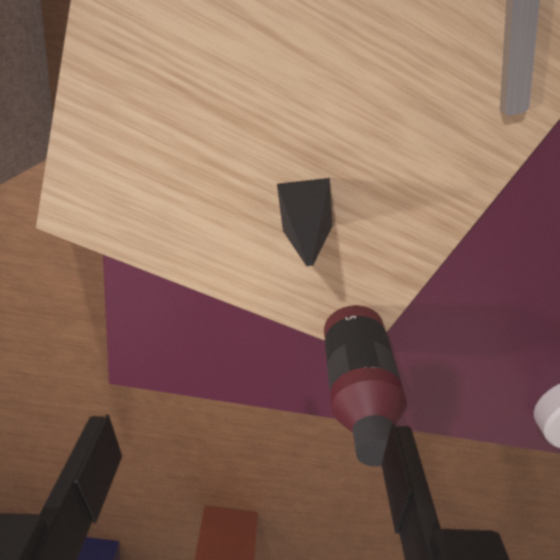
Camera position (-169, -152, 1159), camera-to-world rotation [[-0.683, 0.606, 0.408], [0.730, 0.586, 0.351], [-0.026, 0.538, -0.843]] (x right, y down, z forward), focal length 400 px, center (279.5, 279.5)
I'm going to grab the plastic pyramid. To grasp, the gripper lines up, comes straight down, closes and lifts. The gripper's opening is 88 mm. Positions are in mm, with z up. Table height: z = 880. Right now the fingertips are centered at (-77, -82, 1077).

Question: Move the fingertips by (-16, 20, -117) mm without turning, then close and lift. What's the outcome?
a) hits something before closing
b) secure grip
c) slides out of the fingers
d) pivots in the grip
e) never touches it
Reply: b

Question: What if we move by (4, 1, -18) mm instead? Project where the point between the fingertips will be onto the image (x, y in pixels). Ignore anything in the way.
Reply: (249, 403)

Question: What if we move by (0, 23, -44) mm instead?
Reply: (298, 374)

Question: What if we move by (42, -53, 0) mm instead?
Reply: (42, 424)

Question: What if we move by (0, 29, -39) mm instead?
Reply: (308, 391)

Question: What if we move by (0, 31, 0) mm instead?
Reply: (316, 479)

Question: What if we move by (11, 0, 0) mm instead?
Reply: (229, 454)

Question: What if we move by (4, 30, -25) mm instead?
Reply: (303, 423)

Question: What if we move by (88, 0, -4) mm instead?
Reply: (115, 523)
